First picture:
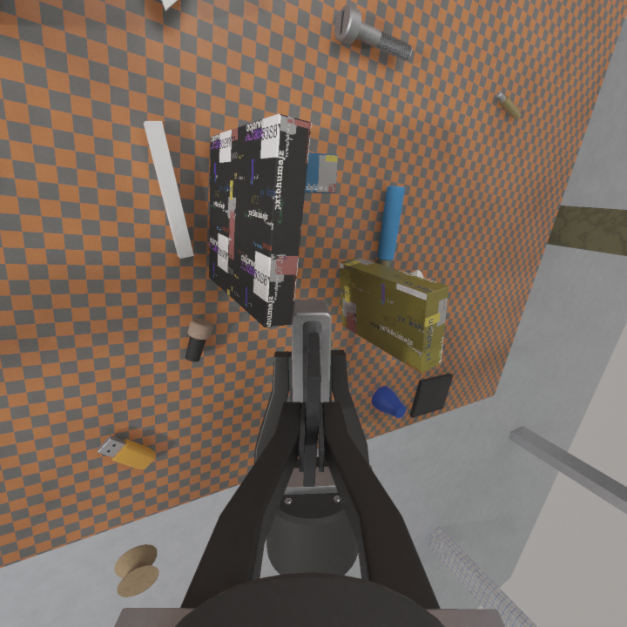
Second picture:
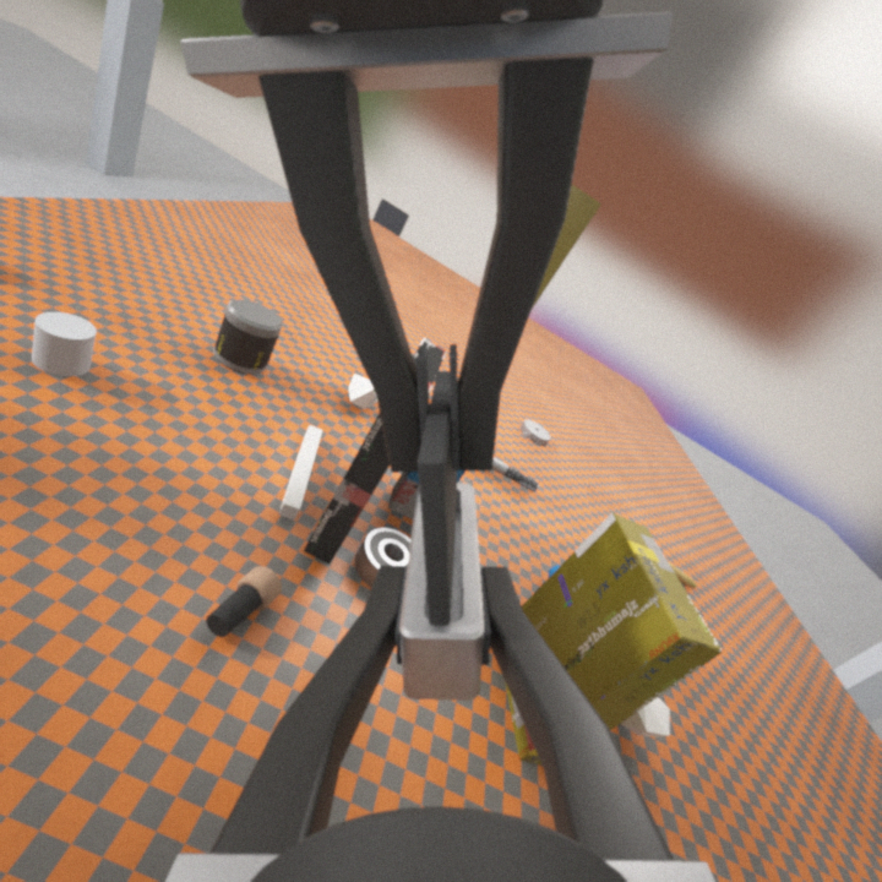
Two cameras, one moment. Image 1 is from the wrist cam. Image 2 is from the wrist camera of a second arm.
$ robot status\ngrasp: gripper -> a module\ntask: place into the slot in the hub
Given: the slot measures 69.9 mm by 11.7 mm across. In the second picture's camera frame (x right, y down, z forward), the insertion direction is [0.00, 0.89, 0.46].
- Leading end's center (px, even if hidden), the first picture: x=311, y=378
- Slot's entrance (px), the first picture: x=312, y=372
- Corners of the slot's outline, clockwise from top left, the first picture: x=302, y=321, x=322, y=320, x=320, y=418, x=302, y=419
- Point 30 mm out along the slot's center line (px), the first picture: x=313, y=399
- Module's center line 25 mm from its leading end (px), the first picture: x=311, y=401
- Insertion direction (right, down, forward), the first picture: [-0.04, -0.33, 0.94]
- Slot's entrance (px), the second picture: x=445, y=542
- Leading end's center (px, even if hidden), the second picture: x=445, y=550
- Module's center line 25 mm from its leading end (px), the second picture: x=442, y=489
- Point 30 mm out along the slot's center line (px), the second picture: x=446, y=469
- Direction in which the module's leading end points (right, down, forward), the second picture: [0.04, 0.89, 0.46]
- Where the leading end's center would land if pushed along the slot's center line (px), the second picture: x=445, y=550
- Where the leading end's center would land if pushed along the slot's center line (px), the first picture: x=311, y=378
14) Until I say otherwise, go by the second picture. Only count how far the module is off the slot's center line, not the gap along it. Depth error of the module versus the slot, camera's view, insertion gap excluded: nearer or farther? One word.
nearer
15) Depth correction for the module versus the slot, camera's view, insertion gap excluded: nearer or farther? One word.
farther
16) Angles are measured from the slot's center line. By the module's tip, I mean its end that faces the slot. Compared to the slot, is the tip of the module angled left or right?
Right.
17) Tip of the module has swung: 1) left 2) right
2
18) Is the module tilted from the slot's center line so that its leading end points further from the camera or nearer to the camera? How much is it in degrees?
0.1° nearer
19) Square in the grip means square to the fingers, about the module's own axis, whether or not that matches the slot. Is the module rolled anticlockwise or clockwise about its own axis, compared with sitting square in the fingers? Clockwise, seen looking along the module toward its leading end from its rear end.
Clockwise
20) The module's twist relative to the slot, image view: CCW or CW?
CW
